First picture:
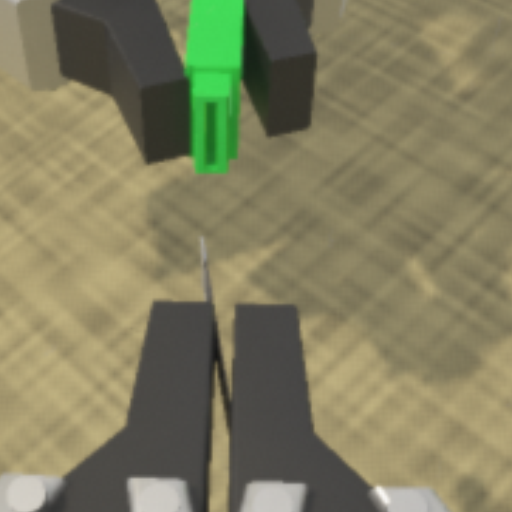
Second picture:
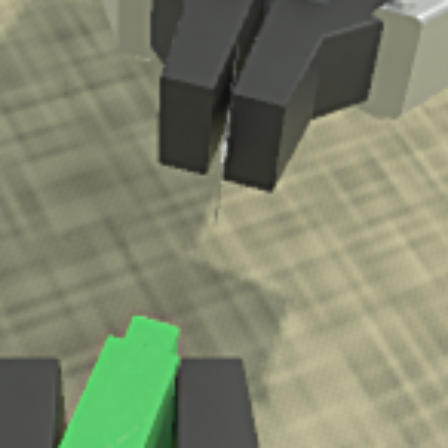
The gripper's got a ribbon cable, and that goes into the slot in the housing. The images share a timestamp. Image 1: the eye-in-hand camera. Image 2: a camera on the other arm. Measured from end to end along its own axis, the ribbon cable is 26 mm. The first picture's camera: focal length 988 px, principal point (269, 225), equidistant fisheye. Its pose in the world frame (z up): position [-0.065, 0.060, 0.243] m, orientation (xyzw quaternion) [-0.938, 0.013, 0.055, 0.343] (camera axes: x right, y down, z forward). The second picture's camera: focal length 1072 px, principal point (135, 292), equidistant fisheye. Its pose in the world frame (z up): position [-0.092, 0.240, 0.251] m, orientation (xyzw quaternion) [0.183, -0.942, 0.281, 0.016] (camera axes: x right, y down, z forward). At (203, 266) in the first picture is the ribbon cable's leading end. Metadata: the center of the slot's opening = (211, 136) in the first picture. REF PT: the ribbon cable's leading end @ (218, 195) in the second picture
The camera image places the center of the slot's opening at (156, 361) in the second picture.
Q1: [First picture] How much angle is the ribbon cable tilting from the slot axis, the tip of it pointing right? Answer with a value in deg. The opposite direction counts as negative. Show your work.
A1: Tip at (203, 266)
20 mm back along its center line: (224, 388)
If it were straight, that would be at (195, 390)
The difference has a component of 28.4 px right
At about 7.66 px/mm, that's 28.4 / 7.66 = 3.7 mm
Its tail end leans asin(3.7 / 20) = 11° that way, so its tip points left
Answer: -11

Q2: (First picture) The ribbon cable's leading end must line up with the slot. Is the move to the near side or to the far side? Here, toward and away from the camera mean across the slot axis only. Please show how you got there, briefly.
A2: The first picture: tip at (203, 266), slot at (211, 136)
The second picture: tip at (218, 195), slot at (156, 361)
Let g be the gap along the axis, d the offset away from the first picture's camera, and s the offset to the right in the first picture
s ≈ 0.1 mm
In the first picture it looks 18.3 mm out along the axis: 0.73 g + 0.69 d = 18.3
In the second picture it looks 24.8 mm out along the axis: 0.86 g - 0.5 d - 0.12 s = 24.8
Solving: g = 27.4 mm, d = -2.5 mm
Answer: far side

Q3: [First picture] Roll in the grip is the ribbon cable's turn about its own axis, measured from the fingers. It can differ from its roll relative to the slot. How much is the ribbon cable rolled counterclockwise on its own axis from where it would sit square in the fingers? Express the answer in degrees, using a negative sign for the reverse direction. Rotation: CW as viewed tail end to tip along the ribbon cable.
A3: 1

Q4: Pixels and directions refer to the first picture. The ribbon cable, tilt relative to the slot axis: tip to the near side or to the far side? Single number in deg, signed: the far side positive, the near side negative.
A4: 1

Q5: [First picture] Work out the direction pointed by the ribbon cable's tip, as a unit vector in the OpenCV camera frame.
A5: [-0.18, -0.77, 0.61]

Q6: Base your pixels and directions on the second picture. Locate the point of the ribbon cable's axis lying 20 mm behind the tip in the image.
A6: (231, 98)

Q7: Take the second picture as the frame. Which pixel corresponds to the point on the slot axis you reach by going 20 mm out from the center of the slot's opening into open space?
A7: (203, 246)

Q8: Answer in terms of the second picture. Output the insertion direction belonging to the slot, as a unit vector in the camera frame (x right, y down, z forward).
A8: [-0.33, 0.76, -0.56]

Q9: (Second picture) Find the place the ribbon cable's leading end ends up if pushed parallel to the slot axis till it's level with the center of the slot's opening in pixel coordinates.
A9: (155, 350)

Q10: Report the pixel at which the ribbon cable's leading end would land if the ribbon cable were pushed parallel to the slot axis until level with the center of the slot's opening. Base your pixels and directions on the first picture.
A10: (212, 126)

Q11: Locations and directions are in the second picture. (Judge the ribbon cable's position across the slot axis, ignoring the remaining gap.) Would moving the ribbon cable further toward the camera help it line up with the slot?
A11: No

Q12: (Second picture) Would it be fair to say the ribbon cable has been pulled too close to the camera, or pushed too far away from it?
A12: pulled
